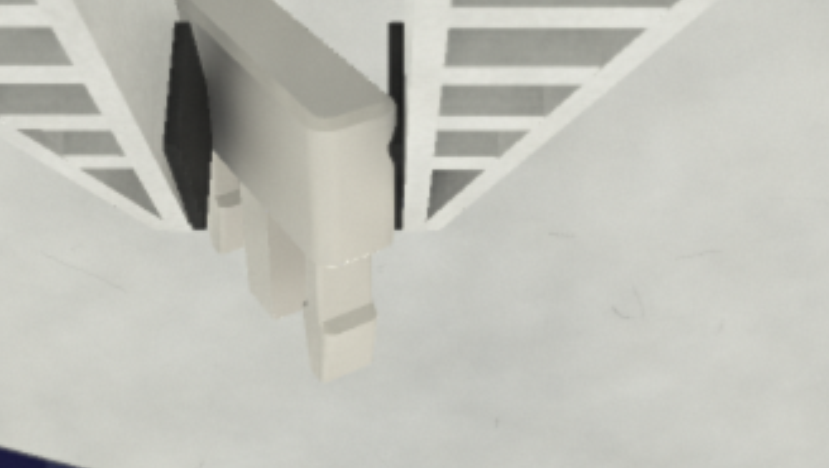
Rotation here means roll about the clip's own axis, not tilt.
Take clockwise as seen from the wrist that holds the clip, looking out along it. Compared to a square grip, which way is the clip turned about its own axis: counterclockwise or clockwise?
Counterclockwise
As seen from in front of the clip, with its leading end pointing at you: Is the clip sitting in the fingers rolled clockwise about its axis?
Yes
